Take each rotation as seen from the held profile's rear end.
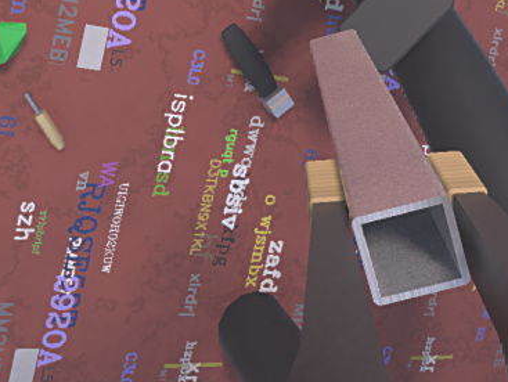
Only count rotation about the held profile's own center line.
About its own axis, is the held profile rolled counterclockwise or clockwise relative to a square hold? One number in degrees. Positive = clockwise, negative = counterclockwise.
-12
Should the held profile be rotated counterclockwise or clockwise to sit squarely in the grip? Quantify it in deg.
12° clockwise
